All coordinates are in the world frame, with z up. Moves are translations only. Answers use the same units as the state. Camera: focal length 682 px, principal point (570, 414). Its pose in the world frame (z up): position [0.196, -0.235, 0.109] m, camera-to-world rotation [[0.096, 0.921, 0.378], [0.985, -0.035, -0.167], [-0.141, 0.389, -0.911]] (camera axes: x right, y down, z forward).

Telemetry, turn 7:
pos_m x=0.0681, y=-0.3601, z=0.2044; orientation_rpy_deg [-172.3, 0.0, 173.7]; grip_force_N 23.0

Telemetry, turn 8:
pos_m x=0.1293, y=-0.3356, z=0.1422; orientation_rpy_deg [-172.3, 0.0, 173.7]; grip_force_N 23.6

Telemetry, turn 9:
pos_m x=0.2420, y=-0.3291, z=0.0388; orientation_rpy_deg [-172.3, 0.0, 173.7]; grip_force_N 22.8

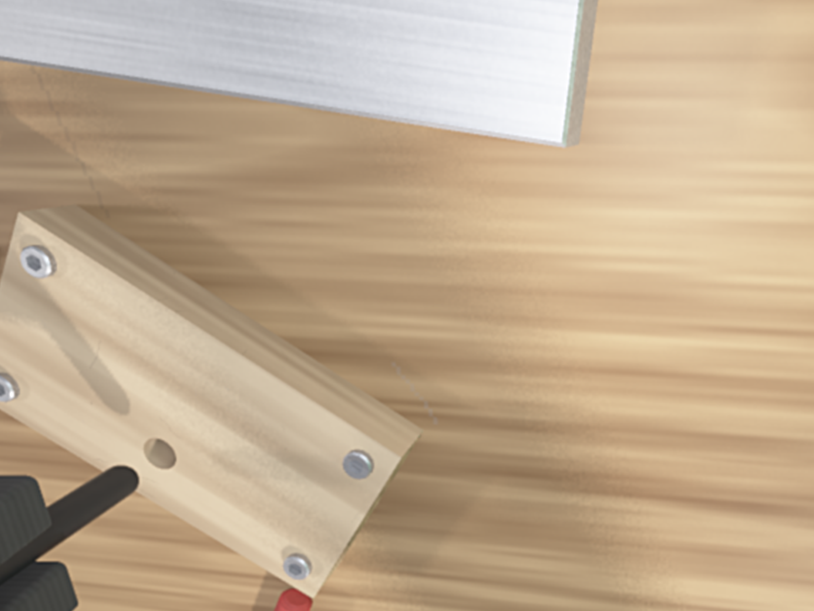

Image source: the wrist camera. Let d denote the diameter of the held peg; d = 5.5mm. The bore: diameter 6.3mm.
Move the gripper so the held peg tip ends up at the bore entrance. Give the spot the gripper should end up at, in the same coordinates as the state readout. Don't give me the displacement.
x=0.2417, y=-0.3290, z=0.0319
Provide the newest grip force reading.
22.8 N
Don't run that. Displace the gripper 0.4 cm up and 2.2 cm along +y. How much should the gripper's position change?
x=0.0000, y=0.0220, z=0.0040
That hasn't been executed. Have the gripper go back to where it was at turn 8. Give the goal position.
x=0.1293, y=-0.3356, z=0.1422
